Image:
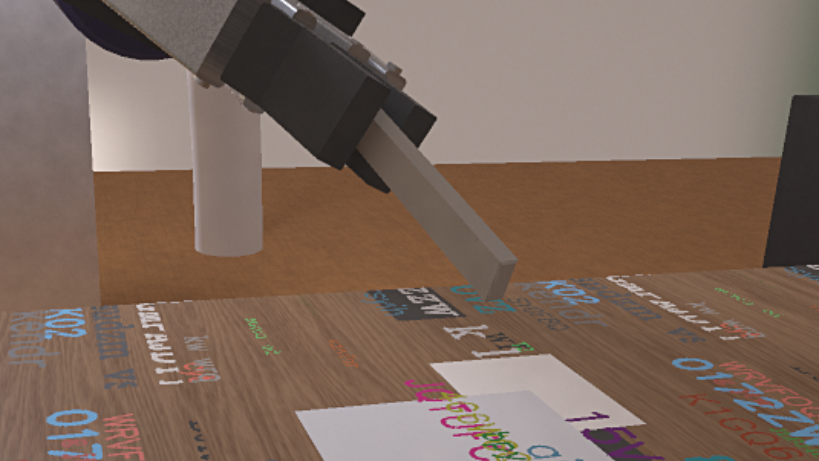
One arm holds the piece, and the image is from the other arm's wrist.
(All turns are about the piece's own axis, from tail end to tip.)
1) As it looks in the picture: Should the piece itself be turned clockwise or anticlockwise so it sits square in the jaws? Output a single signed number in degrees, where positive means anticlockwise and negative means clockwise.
-28
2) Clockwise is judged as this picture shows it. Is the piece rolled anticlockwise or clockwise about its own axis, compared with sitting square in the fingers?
anticlockwise
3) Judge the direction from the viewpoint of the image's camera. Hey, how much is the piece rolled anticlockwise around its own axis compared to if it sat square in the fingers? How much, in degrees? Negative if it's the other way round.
28
